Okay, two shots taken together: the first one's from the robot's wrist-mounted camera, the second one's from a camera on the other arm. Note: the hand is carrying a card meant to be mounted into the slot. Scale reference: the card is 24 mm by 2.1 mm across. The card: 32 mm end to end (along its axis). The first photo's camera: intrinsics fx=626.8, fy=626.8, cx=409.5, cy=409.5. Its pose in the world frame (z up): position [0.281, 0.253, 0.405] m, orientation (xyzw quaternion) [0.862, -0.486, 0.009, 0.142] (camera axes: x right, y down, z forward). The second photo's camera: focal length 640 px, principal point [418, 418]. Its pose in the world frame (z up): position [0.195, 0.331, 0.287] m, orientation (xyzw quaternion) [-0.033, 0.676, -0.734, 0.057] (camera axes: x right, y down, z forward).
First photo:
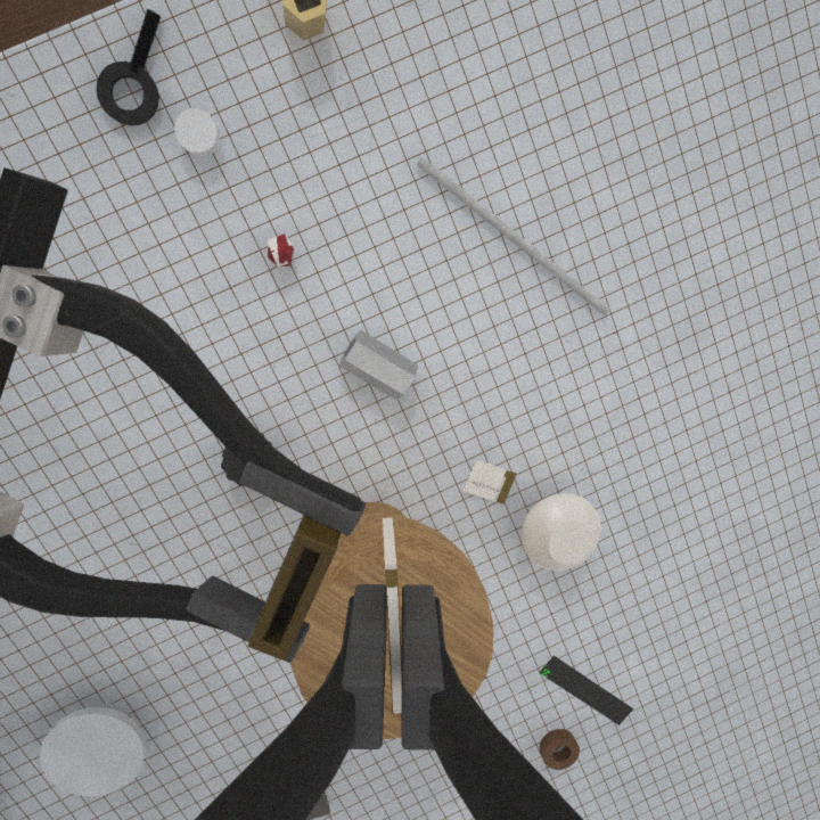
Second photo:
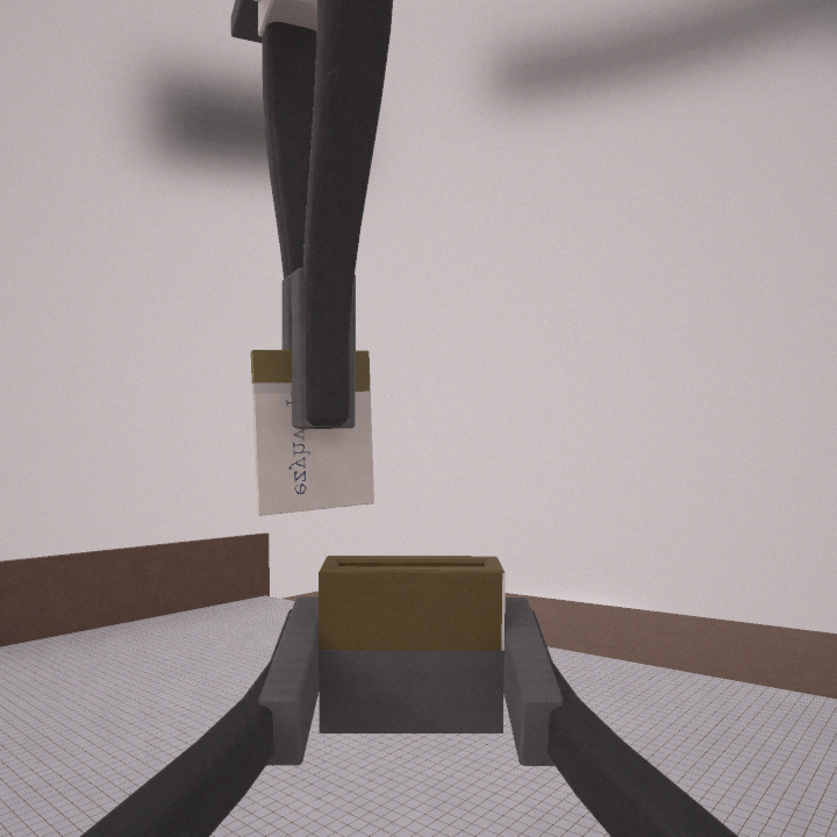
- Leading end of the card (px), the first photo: [390, 569]
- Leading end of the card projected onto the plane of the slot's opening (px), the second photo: [317, 539]
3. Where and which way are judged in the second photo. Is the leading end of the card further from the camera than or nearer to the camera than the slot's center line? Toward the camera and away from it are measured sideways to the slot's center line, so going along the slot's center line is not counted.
Further
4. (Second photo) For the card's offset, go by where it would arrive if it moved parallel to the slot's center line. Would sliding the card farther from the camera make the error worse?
Yes
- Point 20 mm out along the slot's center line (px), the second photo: [412, 449]
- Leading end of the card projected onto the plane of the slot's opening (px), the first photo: [390, 556]
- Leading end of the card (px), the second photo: [317, 509]
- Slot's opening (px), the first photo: [291, 599]
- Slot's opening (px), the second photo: [412, 562]
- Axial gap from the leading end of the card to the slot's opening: 6 mm
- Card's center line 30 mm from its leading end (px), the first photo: [394, 645]
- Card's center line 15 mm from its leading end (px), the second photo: [315, 434]
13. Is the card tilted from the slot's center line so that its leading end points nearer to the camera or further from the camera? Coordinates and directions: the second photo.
Nearer
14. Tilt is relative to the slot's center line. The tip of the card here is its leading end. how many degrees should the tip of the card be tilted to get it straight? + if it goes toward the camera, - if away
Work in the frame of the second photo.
-1.9°
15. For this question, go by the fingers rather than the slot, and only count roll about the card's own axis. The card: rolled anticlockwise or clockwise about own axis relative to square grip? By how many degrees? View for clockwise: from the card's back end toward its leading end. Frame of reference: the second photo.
Anticlockwise, 3.4 degrees
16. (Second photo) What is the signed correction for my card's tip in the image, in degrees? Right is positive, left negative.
-2.1°
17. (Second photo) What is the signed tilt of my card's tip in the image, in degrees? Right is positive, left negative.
2.1°
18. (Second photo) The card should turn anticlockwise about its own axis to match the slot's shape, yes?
No
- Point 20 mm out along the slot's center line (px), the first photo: [274, 649]
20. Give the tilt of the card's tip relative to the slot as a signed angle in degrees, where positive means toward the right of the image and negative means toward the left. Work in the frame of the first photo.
-2.2°
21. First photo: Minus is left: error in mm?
21 mm
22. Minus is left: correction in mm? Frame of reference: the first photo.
-21 mm
